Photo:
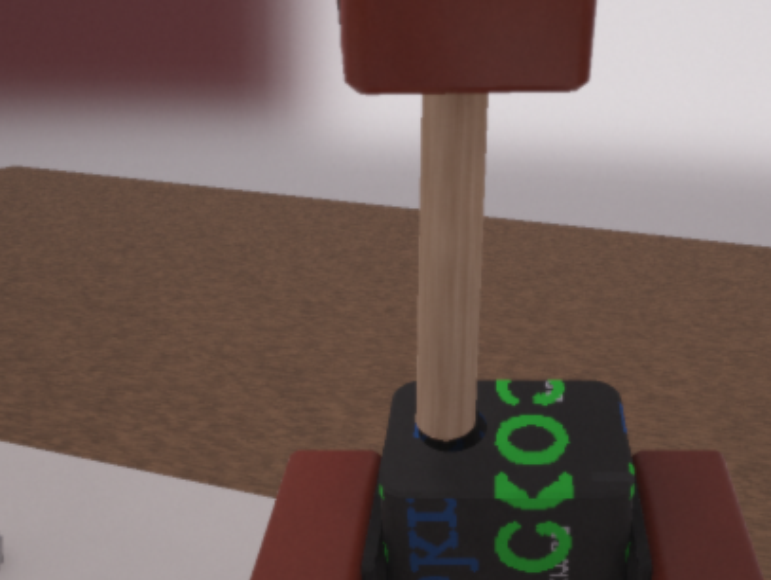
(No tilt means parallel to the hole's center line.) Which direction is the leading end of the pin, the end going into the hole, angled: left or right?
left
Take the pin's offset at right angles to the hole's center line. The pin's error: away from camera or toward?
Toward the camera.
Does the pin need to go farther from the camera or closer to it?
Farther from the camera, by 6.4 mm.
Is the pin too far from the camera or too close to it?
Too close to the camera, by 6.4 mm.
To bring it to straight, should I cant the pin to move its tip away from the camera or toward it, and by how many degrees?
Tip away from the camera, 4°
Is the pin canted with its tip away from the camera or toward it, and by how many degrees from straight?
Tip toward the camera, 4°
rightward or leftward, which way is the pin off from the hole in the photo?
leftward
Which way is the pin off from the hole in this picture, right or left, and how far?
Left, 0.8 mm
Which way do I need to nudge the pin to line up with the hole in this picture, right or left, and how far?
Right, 0.8 mm
